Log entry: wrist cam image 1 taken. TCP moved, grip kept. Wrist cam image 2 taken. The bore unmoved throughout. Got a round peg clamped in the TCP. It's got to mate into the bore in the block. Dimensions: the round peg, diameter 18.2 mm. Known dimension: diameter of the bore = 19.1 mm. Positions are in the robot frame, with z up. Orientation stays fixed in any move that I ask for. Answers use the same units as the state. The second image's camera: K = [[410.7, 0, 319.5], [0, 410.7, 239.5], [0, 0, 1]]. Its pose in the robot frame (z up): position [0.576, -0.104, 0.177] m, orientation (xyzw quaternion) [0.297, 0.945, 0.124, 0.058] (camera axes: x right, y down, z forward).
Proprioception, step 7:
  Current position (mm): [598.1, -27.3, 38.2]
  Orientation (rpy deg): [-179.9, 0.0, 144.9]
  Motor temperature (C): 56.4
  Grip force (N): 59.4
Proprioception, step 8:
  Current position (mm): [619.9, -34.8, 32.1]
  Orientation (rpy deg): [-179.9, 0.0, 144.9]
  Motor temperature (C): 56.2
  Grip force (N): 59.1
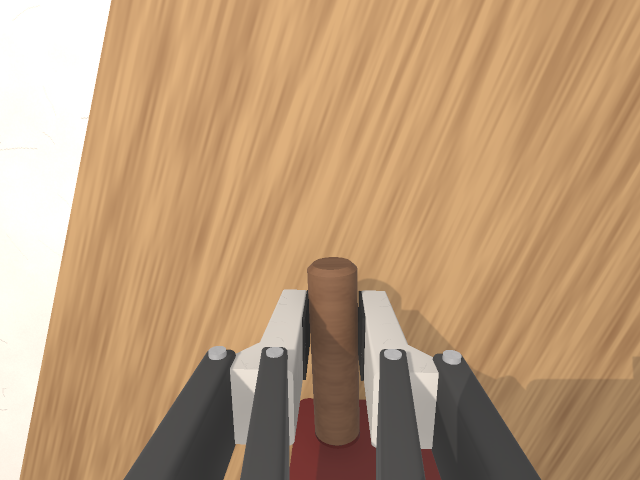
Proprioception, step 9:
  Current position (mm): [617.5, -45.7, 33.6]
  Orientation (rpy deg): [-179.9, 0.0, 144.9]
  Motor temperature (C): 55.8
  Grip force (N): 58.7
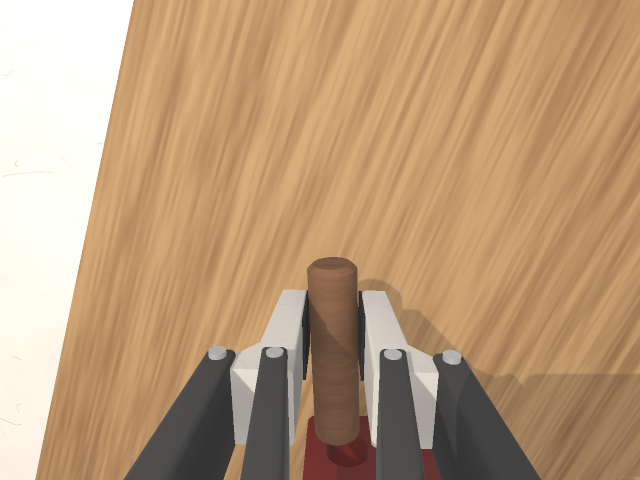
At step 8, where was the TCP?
[619.9, -34.8, 32.1]
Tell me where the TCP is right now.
[617.5, -45.7, 33.6]
